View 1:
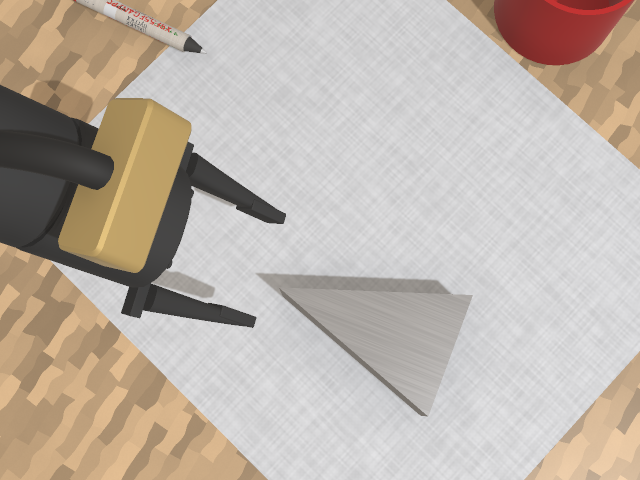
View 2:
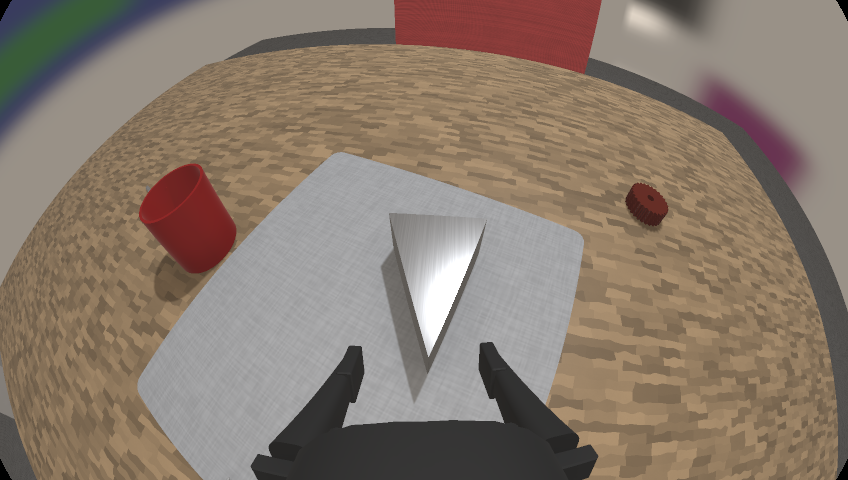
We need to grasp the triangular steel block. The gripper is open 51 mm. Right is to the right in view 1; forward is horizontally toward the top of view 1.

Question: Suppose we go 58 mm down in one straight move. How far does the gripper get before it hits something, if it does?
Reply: All the way
